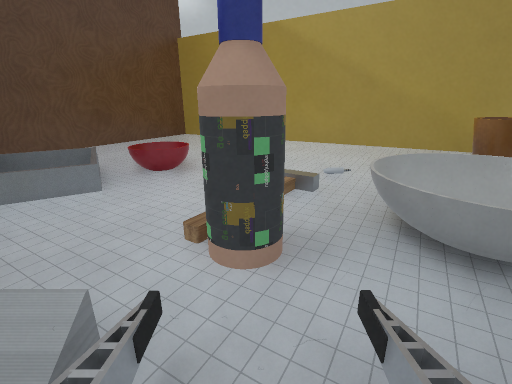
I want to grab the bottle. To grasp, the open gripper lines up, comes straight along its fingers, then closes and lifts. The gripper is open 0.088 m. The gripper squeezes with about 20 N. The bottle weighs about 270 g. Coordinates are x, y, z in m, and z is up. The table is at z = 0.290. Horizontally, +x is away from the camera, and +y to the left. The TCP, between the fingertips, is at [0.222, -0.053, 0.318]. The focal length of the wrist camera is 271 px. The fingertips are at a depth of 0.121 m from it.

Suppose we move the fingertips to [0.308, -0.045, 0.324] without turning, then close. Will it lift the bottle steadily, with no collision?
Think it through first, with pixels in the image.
Open fingertips: [188, 214] and [306, 213]
Their height above the table: 0.034 m
Way in: clear.
The fingers overlap it by 0.022 m from their tips.
Width at the pads: 0.056 m
Once gripped, the pads press on it about 20° from head-on.
Weight: about 270 g
Center of mass: [243, 160]
The pads can hold that.
Answer: Yes

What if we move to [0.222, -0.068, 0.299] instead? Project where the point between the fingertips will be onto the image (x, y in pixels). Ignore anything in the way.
[292, 333]
